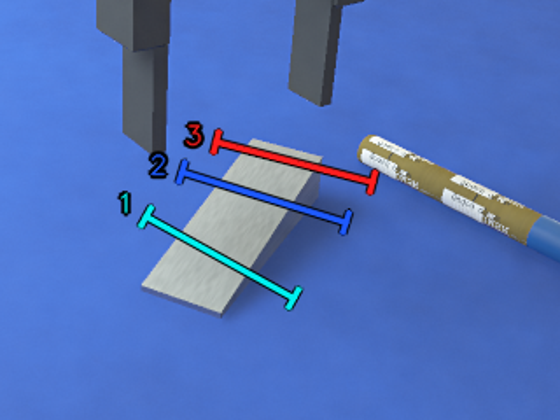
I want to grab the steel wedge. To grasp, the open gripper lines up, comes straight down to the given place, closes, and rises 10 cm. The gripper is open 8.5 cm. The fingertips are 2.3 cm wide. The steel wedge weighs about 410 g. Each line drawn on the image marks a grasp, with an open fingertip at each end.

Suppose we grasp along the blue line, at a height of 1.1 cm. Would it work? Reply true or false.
true
